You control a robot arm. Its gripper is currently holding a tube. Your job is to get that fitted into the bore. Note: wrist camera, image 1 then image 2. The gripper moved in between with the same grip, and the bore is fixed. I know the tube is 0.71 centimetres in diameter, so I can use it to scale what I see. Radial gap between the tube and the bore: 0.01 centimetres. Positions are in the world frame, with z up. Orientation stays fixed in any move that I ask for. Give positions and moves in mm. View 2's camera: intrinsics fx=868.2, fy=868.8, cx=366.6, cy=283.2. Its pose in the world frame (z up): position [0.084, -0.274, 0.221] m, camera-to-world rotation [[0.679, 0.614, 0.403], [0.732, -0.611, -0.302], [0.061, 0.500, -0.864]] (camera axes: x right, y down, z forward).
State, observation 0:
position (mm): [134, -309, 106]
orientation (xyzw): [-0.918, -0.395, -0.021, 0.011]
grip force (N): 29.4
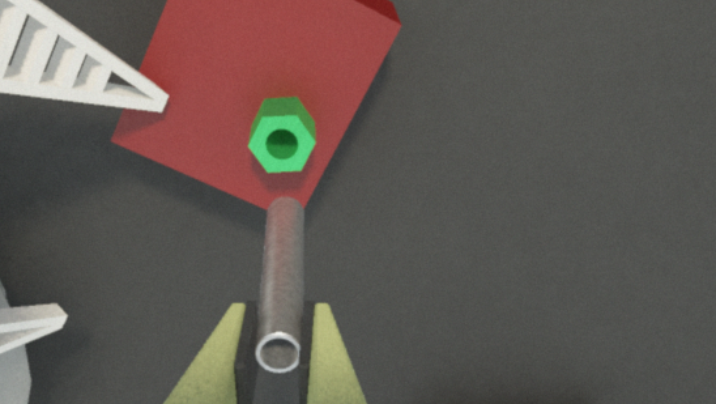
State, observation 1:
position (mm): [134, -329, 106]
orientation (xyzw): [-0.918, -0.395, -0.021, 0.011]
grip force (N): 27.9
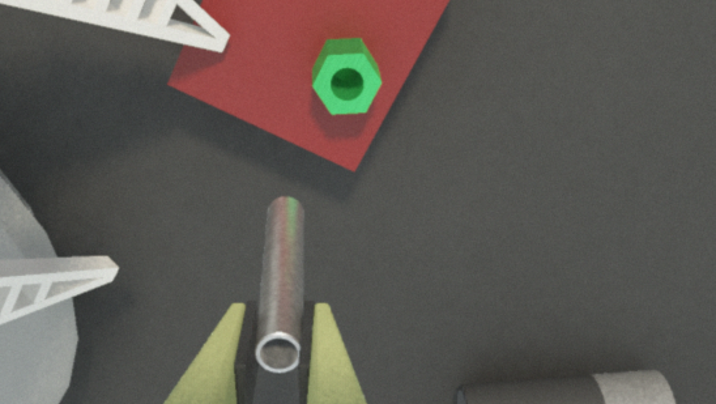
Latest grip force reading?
27.9 N
